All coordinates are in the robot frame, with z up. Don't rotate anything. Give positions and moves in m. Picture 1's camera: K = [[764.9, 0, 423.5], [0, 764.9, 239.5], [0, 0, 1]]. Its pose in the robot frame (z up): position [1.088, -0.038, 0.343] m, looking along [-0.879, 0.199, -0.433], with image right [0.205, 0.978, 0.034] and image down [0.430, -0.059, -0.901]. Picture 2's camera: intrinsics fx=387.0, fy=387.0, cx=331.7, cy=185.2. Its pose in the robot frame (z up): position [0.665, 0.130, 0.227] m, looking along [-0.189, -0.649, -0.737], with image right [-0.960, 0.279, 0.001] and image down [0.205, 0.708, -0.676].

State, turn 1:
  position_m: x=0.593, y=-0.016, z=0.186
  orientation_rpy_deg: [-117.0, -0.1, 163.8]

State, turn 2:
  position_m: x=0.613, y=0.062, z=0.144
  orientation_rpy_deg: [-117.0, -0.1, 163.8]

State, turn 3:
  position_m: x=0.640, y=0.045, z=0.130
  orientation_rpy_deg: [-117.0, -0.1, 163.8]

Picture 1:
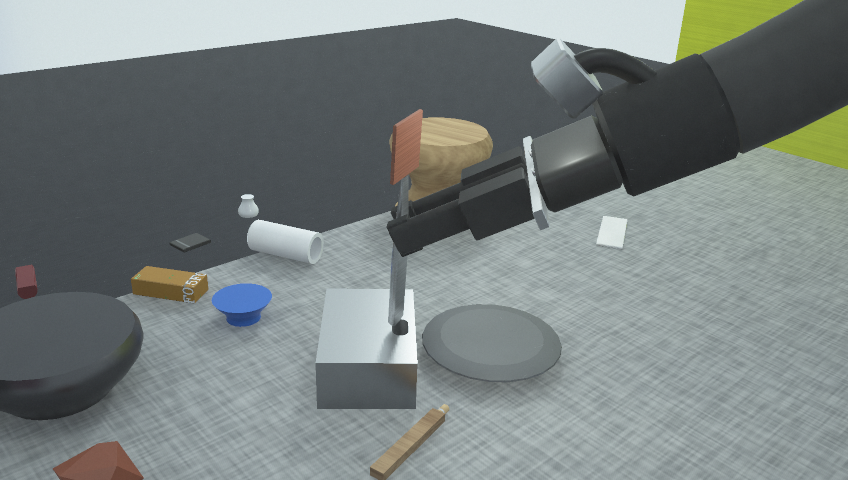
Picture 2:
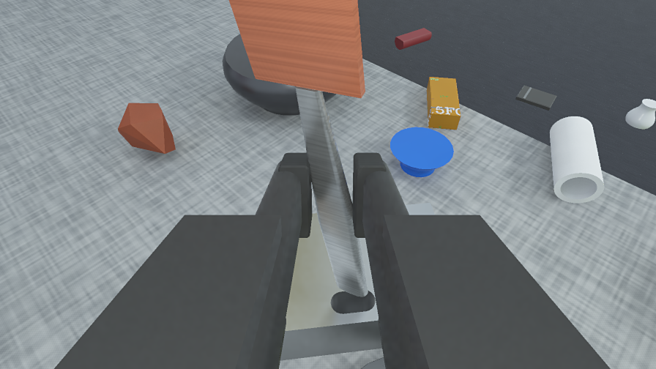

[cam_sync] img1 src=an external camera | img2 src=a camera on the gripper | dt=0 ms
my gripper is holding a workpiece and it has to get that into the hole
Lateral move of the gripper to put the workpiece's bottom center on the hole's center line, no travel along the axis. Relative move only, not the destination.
x=0.001, y=0.003, z=0.000
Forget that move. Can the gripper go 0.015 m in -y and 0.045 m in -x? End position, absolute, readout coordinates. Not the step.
x=0.595, y=0.030, z=0.130
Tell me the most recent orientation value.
[-117.0, -0.1, 163.8]
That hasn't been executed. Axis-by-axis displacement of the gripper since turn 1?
x=0.047, y=0.061, z=-0.056
